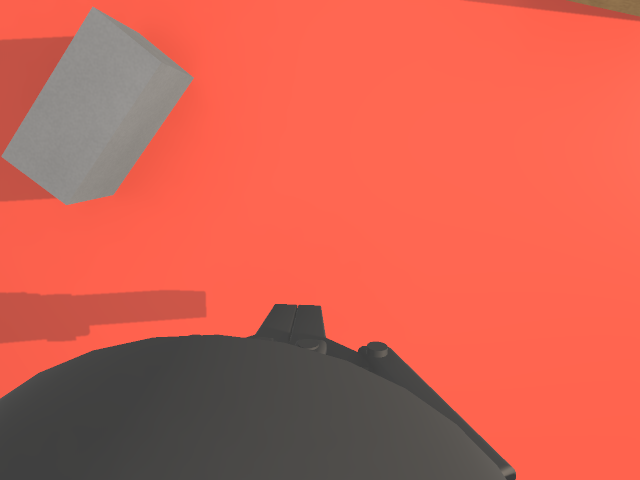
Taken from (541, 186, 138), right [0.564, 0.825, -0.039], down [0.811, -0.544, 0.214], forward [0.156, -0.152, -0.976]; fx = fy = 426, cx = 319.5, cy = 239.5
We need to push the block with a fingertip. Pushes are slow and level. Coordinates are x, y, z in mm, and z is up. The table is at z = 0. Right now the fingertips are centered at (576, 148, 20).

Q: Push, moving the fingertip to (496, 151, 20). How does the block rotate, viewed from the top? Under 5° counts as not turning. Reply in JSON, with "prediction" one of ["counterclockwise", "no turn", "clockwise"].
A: {"prediction": "counterclockwise"}
